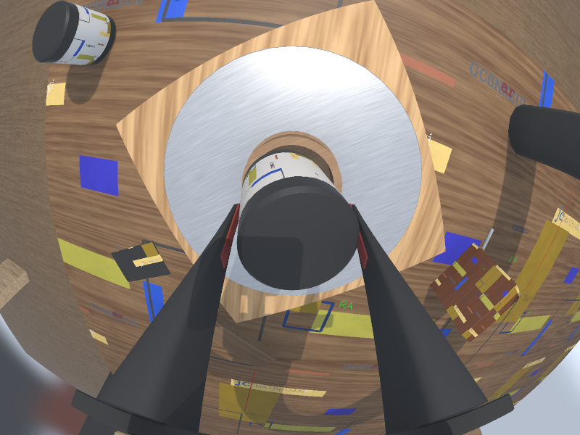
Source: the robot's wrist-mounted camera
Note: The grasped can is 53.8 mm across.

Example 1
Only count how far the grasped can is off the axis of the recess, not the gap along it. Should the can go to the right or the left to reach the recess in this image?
The right
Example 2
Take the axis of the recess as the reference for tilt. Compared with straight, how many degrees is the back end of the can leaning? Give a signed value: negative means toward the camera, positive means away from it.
+4°
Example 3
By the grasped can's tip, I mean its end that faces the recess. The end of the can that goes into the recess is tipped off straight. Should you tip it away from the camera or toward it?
away
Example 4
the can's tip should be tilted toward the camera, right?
no
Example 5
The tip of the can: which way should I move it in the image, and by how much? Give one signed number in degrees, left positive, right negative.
-9°
